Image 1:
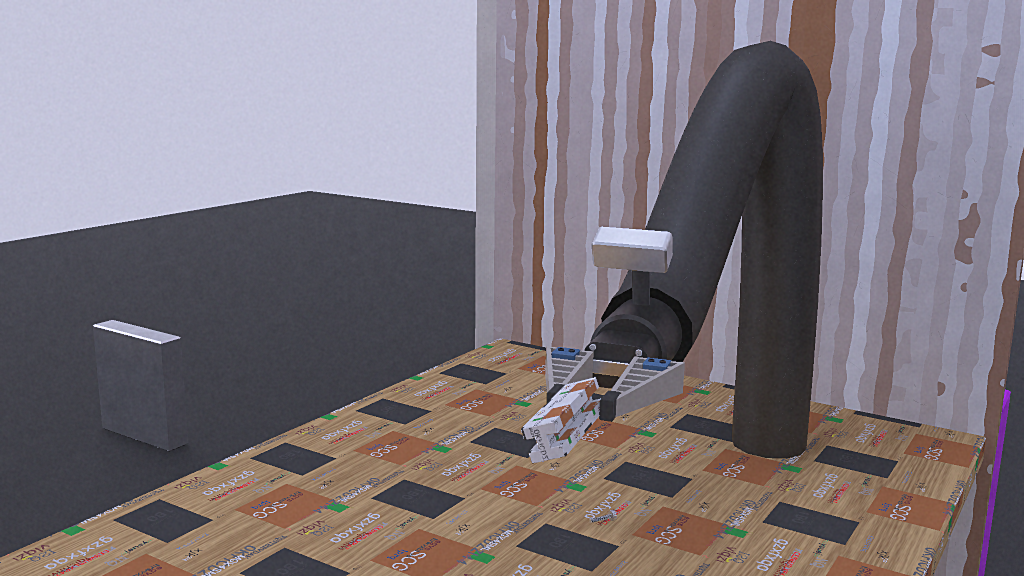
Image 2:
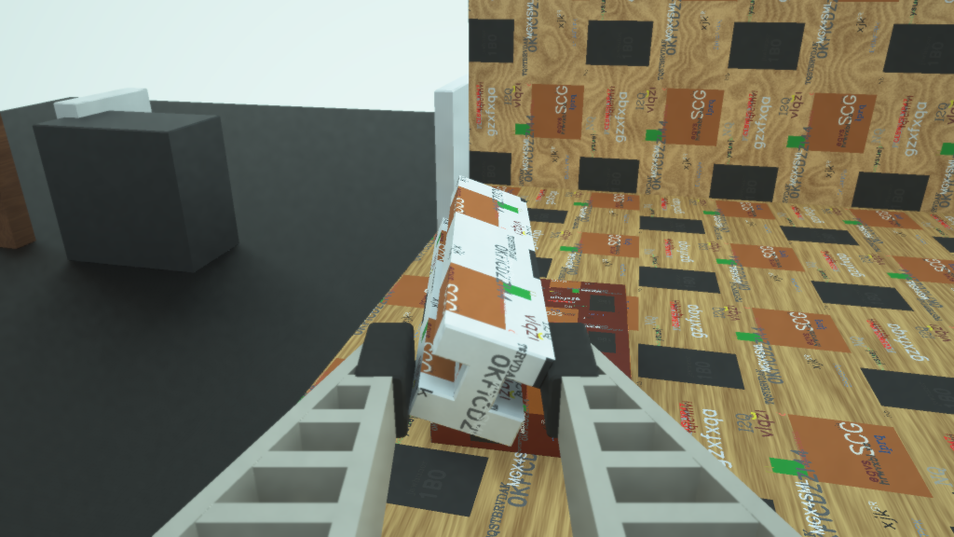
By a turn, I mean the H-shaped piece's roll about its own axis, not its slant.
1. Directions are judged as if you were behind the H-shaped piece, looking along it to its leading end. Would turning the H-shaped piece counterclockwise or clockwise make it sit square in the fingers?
counterclockwise
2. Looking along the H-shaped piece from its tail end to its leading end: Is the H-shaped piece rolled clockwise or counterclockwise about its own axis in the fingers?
clockwise
